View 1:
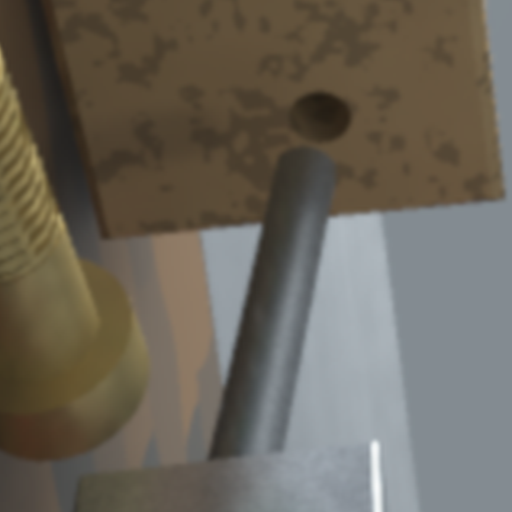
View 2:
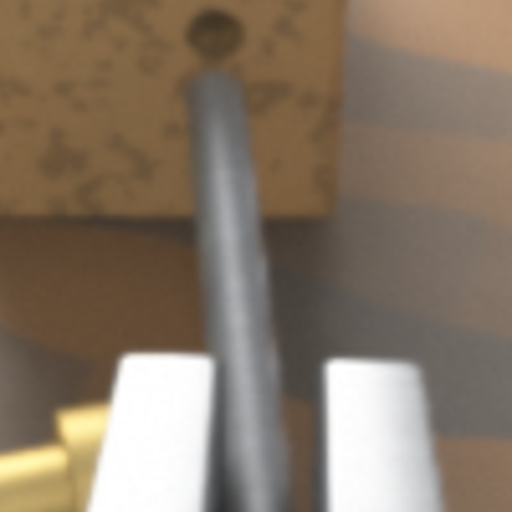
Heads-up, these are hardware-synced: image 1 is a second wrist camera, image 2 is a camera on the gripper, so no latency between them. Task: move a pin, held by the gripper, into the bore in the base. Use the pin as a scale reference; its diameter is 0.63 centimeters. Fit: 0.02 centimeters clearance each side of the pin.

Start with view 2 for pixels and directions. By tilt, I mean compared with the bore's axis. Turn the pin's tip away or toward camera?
away
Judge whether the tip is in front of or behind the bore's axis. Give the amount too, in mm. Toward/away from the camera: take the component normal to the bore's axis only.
1.2 mm behind
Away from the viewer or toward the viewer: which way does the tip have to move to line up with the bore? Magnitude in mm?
1.2 mm toward
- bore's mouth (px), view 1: [319, 117]
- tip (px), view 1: [306, 169]
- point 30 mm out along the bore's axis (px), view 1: [313, 303]
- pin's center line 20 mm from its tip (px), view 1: [275, 313]
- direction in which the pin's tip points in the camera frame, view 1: [0.14, -0.57, 0.81]
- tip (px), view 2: [214, 93]
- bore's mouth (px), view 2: [215, 35]
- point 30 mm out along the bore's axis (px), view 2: [210, 215]
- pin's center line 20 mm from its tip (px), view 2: [229, 238]
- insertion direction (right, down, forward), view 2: [-0.04, -0.48, 0.88]
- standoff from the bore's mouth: 9.0 mm
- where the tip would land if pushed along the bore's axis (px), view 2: [215, 44]
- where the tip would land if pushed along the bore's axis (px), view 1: [308, 119]
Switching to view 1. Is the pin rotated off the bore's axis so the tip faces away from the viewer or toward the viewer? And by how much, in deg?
6° toward
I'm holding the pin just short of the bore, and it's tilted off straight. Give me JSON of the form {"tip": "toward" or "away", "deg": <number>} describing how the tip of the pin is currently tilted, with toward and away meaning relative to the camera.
{"tip": "toward", "deg": 6}
